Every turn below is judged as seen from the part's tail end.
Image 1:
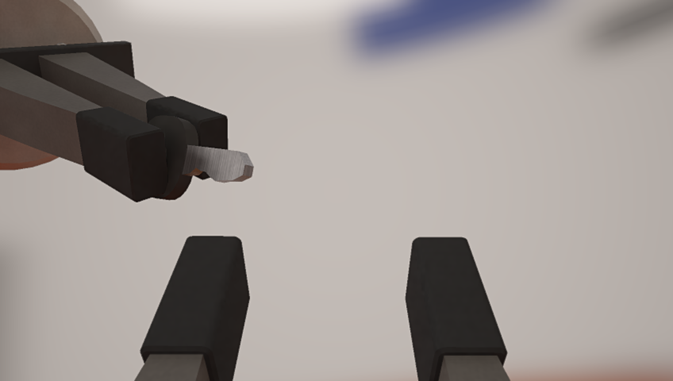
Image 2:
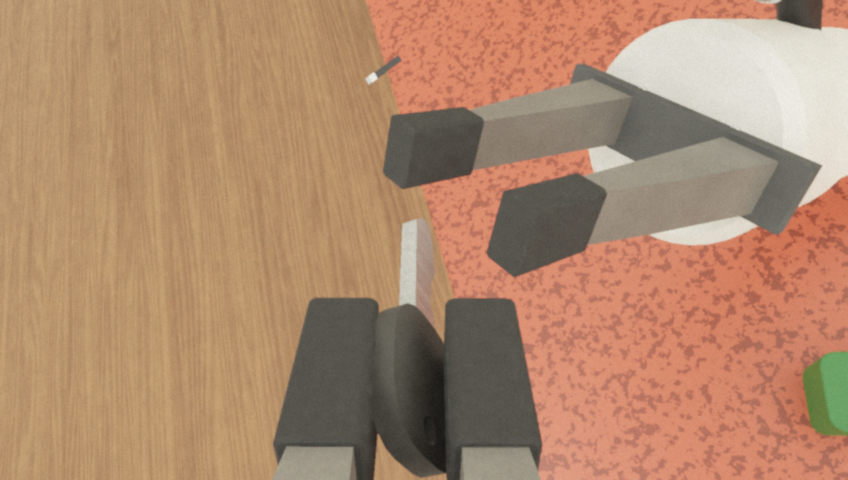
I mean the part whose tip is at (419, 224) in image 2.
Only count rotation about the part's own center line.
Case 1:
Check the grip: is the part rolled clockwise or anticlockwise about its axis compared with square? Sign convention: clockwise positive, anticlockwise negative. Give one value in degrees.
-25
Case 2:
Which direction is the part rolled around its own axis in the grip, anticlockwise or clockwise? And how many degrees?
anticlockwise, 25 degrees
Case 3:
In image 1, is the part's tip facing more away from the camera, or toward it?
toward
